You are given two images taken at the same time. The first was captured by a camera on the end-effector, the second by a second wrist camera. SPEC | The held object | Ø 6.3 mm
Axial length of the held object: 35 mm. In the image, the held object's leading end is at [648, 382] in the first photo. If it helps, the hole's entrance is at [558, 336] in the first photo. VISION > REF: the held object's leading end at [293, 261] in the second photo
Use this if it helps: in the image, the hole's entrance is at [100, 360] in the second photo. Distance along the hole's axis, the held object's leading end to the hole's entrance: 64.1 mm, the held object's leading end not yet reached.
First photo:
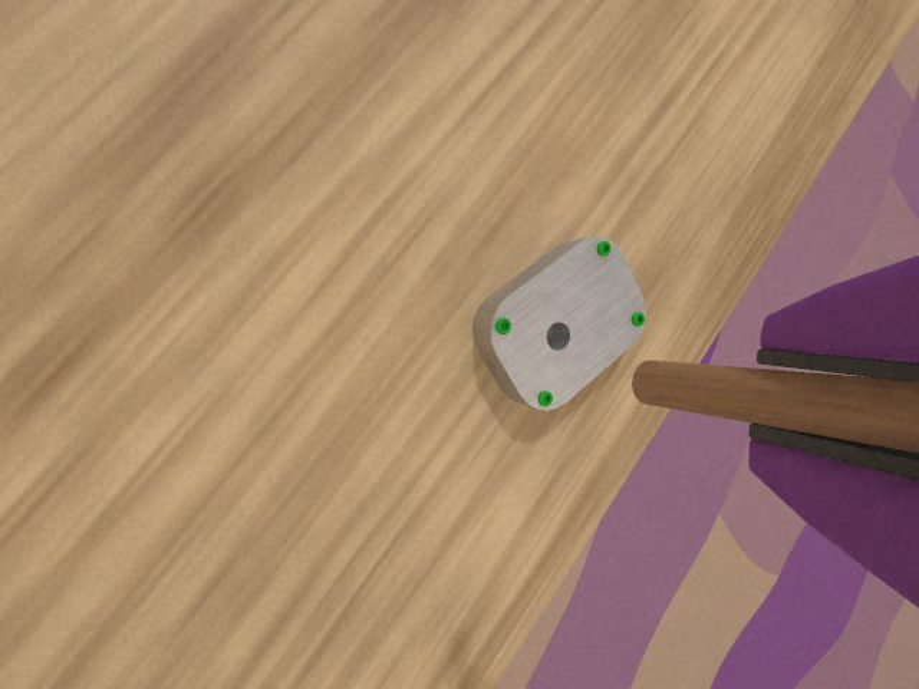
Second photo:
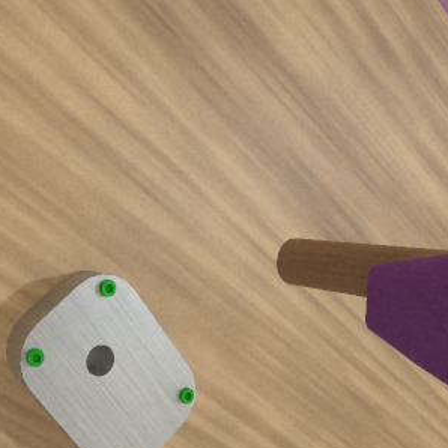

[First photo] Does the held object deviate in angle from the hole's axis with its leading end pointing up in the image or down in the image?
Down
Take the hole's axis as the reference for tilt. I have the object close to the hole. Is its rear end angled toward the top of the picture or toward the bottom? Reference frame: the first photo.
Top
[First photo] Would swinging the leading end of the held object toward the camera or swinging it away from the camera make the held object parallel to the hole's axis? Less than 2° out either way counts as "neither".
neither
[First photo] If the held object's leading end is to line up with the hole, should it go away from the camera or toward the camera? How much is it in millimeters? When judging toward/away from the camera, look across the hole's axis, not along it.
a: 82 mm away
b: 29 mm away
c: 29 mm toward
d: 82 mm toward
b
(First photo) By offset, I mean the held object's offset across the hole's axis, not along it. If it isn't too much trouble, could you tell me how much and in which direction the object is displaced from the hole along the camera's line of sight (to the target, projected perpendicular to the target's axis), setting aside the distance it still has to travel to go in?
29 mm toward the camera
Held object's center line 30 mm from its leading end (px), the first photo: [901, 414]
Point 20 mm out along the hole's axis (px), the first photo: [607, 341]
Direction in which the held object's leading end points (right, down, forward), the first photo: [-0.44, -0.03, 0.90]
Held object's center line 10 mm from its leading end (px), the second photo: [360, 269]
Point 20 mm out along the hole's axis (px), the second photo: [143, 383]
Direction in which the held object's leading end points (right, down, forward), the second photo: [-0.48, -0.07, 0.87]
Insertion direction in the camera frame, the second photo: [-0.44, -0.05, 0.89]
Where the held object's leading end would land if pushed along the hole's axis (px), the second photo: [85, 239]
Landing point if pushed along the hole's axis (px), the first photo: [458, 345]
